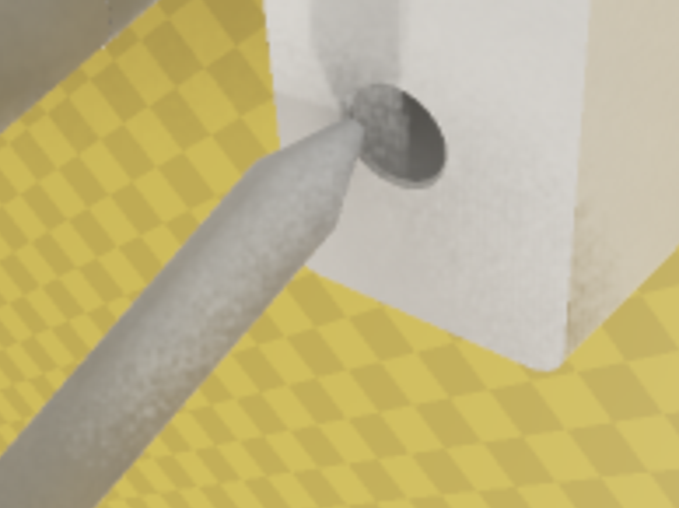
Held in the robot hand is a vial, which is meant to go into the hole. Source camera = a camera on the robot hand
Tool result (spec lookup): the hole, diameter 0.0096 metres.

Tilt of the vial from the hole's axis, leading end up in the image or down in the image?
up
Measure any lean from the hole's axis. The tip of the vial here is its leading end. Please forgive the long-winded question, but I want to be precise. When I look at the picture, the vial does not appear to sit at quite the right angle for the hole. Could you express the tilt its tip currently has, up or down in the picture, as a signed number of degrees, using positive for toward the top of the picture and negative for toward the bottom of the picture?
+7°
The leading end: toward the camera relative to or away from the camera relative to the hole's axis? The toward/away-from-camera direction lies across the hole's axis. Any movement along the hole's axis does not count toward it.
away
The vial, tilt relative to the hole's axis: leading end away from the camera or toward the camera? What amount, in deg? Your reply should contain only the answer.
toward, 9 degrees
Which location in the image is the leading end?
(353, 126)
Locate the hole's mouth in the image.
(393, 136)
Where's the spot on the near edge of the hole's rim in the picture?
(422, 110)
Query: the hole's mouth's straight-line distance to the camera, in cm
14.2 cm
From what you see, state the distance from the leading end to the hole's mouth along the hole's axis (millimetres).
0.4 mm
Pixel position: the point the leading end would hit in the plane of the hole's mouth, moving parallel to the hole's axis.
(356, 124)
